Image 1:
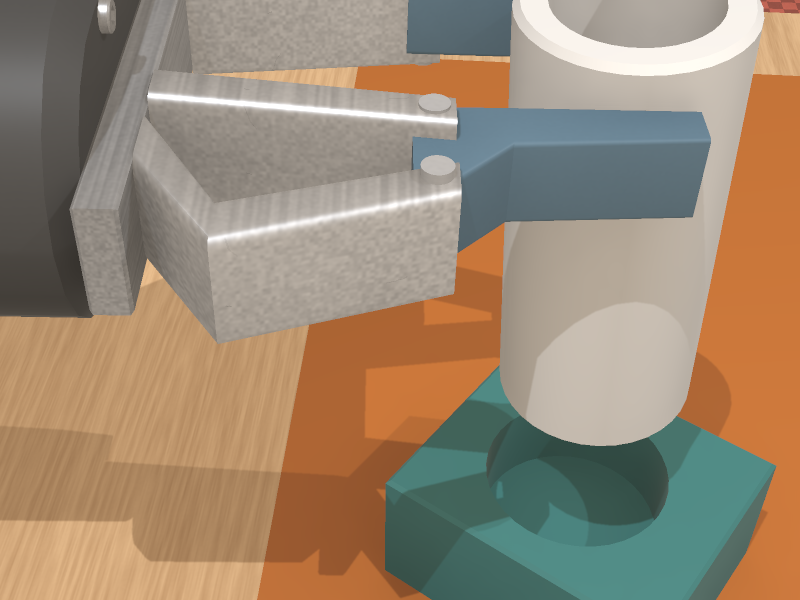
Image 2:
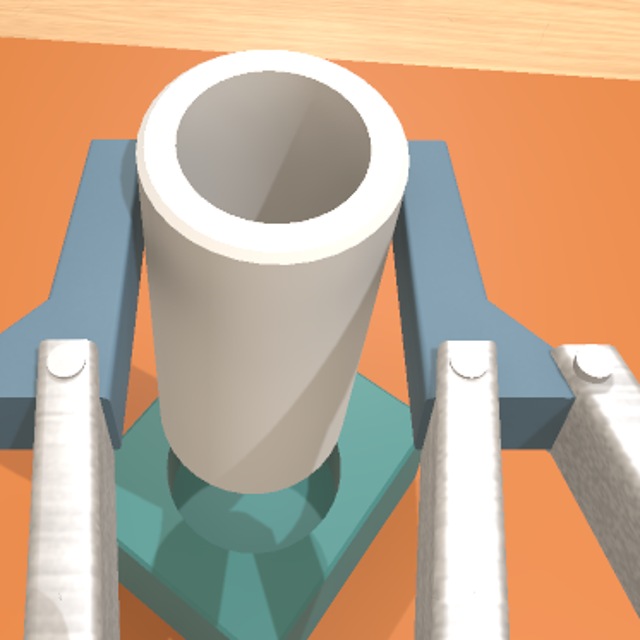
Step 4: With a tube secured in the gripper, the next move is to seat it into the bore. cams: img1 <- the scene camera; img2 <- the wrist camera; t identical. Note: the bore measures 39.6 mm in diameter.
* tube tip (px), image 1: x=593, y=372
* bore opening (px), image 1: x=576, y=471
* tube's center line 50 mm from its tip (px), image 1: x=616, y=175
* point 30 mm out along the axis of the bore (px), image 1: x=593, y=375
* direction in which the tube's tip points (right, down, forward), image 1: [0.04, 0.71, 0.70]
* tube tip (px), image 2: x=252, y=401
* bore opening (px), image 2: x=254, y=463
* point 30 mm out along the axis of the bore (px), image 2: x=254, y=402
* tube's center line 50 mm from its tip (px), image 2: x=263, y=271
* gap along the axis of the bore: 31 mm
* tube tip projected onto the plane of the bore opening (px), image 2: x=252, y=463
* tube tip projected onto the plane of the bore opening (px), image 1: x=576, y=470
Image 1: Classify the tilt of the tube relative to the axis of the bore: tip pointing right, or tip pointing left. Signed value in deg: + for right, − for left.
2
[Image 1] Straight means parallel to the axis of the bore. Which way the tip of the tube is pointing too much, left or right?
It points too much to the right.
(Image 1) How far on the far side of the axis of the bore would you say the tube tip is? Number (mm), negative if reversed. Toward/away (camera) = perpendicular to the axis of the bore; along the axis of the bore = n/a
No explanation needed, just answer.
0
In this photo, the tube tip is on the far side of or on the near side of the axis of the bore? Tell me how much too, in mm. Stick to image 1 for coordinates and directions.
0 mm
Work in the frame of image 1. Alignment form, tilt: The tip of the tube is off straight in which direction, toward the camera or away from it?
The tip is off straight by 2° away from the camera.
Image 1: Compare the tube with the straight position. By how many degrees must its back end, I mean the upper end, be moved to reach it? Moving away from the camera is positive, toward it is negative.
+2°
